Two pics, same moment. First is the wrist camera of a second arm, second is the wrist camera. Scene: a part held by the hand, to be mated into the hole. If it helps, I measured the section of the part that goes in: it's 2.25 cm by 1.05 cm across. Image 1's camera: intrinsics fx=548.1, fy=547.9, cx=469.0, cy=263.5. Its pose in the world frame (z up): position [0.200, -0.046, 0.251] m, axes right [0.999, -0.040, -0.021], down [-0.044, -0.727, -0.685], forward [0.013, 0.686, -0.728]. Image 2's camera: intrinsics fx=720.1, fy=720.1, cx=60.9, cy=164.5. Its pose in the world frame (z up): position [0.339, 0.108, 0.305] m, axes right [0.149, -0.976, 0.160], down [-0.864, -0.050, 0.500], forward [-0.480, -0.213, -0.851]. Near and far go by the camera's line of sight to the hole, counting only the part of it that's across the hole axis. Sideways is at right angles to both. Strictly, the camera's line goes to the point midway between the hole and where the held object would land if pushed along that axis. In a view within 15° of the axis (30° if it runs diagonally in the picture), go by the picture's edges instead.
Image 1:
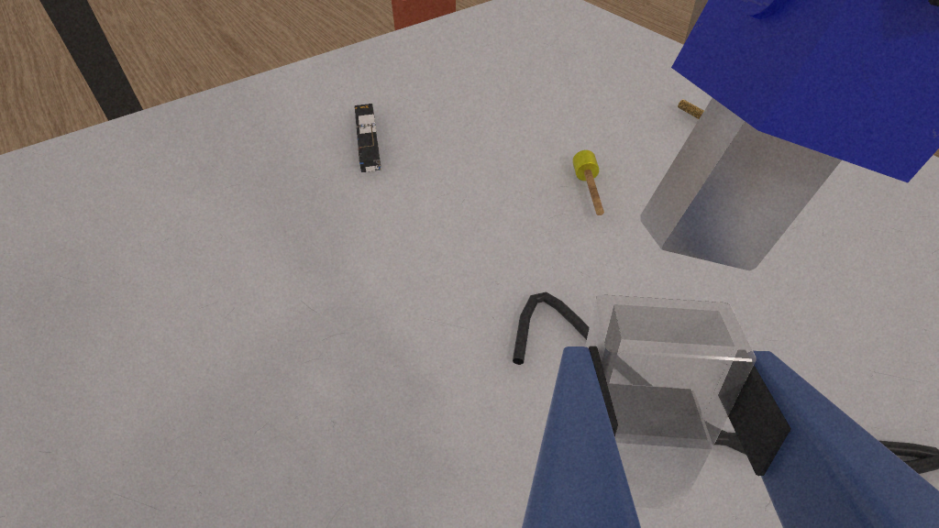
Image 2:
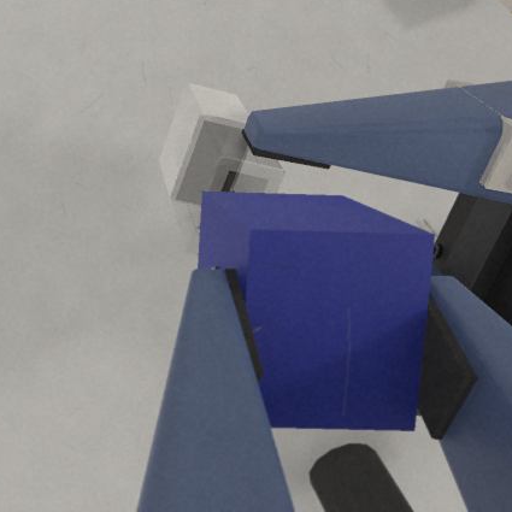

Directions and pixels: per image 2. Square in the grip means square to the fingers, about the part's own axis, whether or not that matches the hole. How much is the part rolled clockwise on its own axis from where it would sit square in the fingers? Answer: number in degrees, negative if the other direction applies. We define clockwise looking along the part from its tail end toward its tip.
-0.1

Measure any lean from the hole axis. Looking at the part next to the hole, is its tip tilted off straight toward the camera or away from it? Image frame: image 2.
Its tip is tilted off away from the camera.

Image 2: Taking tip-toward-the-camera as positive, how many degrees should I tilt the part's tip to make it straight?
16.2 degrees

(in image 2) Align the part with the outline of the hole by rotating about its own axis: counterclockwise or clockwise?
clockwise

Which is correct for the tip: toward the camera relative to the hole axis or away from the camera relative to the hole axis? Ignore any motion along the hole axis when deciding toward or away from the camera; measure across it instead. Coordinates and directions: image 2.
toward

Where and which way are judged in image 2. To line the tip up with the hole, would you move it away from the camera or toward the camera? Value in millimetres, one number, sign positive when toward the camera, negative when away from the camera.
-3.9

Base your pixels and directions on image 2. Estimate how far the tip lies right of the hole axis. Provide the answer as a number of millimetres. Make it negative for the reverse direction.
-2.7
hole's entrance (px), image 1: (672, 324)
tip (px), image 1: (694, 245)
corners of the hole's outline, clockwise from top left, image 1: (613, 304), (719, 311), (735, 346), (621, 339)
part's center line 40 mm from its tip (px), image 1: (834, 46)
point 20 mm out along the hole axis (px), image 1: (698, 247)
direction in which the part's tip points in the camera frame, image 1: [-0.34, 0.78, 0.53]
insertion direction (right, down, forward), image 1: [-0.03, 0.80, 0.60]
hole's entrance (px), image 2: (233, 212)
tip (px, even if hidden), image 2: (233, 239)
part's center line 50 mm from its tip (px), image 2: (307, 307)
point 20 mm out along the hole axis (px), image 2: (252, 254)
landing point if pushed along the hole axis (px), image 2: (219, 205)
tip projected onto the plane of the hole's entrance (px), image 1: (672, 310)

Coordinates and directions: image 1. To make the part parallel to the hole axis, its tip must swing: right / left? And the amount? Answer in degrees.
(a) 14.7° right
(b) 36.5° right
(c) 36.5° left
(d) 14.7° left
a

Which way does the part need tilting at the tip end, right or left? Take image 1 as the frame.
Right

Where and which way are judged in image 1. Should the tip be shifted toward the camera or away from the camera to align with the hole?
toward

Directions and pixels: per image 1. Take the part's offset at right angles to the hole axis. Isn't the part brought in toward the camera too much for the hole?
No
